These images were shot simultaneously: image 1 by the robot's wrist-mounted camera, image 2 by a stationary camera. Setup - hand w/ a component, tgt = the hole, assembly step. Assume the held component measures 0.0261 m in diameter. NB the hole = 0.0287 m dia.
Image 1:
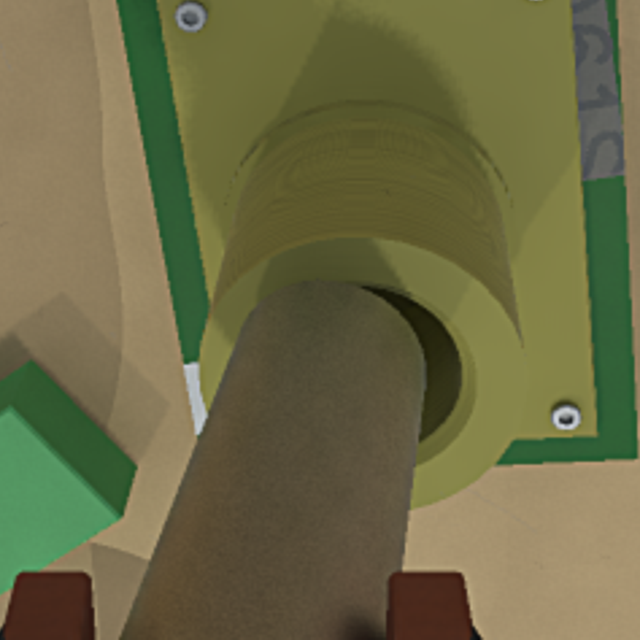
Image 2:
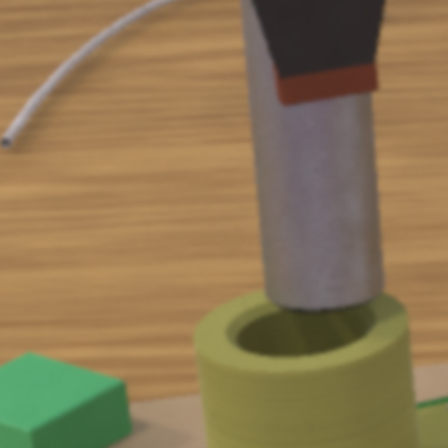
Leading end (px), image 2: (325, 298)
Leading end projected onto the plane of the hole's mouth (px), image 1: (333, 341)
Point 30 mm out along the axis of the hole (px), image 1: (353, 539)
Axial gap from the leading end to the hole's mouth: 3.7 mm
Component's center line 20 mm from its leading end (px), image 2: (319, 210)
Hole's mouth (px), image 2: (301, 325)
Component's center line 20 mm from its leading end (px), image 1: (308, 450)
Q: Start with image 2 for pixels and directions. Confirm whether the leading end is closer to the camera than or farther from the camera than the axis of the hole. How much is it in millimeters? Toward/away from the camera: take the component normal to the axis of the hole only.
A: 4.8 mm farther
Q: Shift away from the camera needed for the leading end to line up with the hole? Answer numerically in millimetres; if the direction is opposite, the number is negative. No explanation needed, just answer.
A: -4.8
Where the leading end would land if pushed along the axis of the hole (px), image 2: (327, 313)
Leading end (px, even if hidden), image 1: (331, 357)
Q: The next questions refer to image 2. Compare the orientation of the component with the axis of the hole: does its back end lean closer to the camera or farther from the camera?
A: Farther
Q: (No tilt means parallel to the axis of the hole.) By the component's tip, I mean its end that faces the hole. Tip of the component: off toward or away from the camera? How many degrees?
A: Toward, 6°
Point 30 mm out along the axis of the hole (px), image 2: (287, 196)
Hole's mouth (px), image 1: (360, 381)
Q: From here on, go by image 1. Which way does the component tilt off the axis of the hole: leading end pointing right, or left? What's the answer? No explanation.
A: Right
